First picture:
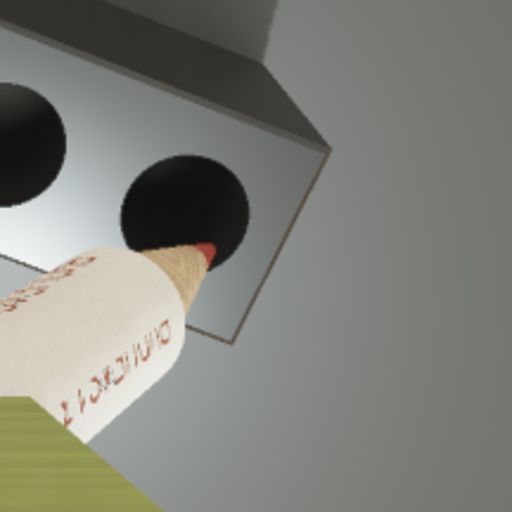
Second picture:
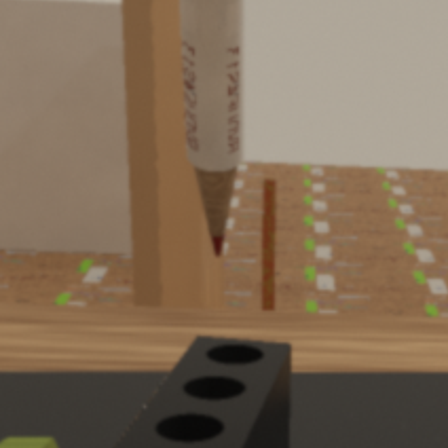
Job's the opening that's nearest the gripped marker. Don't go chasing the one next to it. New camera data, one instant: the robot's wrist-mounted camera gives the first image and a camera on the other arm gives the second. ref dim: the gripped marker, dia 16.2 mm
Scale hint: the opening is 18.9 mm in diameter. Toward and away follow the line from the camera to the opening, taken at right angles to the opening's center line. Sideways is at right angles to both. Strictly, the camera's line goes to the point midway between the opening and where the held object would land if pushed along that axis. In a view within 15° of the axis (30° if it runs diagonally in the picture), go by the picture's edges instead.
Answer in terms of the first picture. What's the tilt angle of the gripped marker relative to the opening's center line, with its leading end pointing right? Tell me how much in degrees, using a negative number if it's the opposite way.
20

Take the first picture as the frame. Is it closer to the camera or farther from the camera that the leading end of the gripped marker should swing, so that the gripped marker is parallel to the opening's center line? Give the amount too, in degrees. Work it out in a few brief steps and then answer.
Leading end at [208, 249]
50 mm back along its center line: [70, 350]
If it were straight, that would be at [274, 401]
The difference has a component of 105.7 px closer to the camera
At about 9.14 px/mm, that's 105.7 / 9.14 = 11.6 mm
Its back end leans asin(11.6 / 50) = 13° that way, so its leading end points farther from the camera
Final answer: 13° closer

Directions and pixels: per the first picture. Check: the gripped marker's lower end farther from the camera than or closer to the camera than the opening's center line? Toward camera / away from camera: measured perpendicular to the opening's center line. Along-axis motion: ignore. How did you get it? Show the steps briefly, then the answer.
The first picture: leading end at [208, 249], opening at [184, 216]
The second picture: leading end at [217, 255], opening at [235, 354]
Let g be the gap along the axis, d the offset away from the first picture's camera, and s the offset to the right in the first picture
s ≈ 1.3 mm
In the first picture it looks 5.1 mm out along the axis: 0.31 g + 0.95 d - 0.01 s = 5.1
In the second picture it looks 30.8 mm out along the axis: 0.93 g + 0.2 d + 0.3 s = 30.8
Solving: g = 33.9 mm, d = -5.7 mm
Final answer: closer
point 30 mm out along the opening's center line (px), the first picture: [211, 281]
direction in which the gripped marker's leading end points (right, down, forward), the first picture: [0.47, -0.26, 0.84]
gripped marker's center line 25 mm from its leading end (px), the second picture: [216, 189]
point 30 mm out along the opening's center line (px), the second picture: [235, 265]
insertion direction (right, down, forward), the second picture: [-0.06, 0.91, 0.41]
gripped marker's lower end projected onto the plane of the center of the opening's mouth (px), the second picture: [218, 356]
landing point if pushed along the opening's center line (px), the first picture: [178, 180]
